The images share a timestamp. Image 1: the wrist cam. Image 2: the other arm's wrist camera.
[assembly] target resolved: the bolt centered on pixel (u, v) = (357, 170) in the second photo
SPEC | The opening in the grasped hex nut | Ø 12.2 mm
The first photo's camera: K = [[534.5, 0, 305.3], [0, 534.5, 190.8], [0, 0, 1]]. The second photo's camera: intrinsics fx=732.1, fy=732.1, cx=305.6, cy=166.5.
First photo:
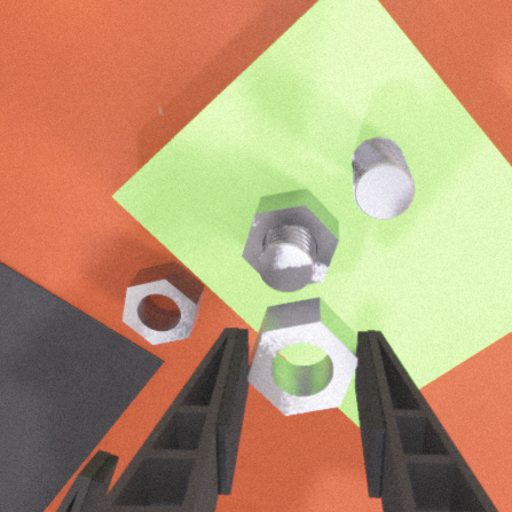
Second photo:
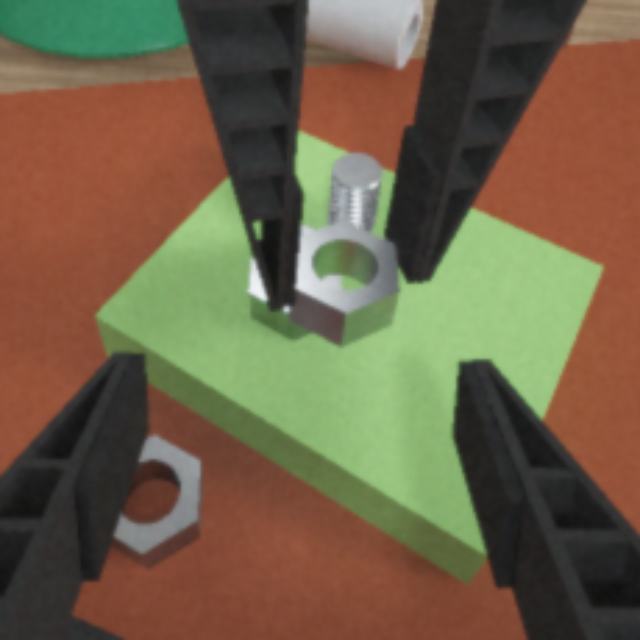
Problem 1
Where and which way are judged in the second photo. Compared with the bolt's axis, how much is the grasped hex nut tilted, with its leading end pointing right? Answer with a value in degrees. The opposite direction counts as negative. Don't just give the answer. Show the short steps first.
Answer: Leading end at (339, 299)
10 mm back along its center line: (344, 264)
If it were straight, that would be at (343, 268)
The difference has a component of 0.6 px right
At about 5.55 px/mm, that's 0.6 / 5.55 = 0.1 mm
Its back end leans asin(0.1 / 10) = 1° that way, so its leading end points left
Final answer: -1
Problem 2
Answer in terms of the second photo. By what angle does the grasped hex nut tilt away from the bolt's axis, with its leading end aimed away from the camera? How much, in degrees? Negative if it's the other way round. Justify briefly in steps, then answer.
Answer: If it were straight, the grasped hex nut would be seen about 34° from end-on
It's seen about 39° from end-on
Its back end leans 39 - 34 = 5° farther from the camera, so its leading end points closer to the camera
Final answer: -5
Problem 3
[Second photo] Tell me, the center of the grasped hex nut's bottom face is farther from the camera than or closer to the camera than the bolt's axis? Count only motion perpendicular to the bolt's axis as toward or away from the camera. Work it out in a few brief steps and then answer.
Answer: The second photo: leading end at (339, 299), bolt at (357, 170)
The first photo: leading end at (303, 340), bolt at (384, 193)
Let g be the gap along the axis, d the offset away from the second photo's camera, and s the offset to the right in the second photo
s ≈ -0.2 mm
In the second photo it looks -24.9 mm out along the axis: 0.7 g + 0.72 d = -24.9
In the first photo it looks 26.8 mm out along the axis: 0.38 g - 0.71 d + 0.59 s = 26.8
Solving: g = 2.2 mm, d = -36.7 mm
Final answer: Closer
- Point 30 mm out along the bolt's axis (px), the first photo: (402, 272)
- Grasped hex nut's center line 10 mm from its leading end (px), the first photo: (302, 369)
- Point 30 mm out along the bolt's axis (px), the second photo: (371, 64)
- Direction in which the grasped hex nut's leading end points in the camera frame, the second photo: [-0.06, 0.76, 0.65]
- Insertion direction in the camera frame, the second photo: [-0.04, 0.69, 0.72]
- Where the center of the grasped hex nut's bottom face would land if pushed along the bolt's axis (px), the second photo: (338, 305)
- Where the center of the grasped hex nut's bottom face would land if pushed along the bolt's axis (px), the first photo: (303, 334)
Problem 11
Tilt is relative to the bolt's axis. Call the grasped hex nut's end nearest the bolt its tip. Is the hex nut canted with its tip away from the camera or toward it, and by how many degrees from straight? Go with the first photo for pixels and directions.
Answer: Tip away from the camera, 4°
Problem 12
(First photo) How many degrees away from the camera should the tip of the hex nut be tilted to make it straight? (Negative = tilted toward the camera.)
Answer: -4°
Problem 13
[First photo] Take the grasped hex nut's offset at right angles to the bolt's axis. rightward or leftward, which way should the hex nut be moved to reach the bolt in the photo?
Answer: rightward
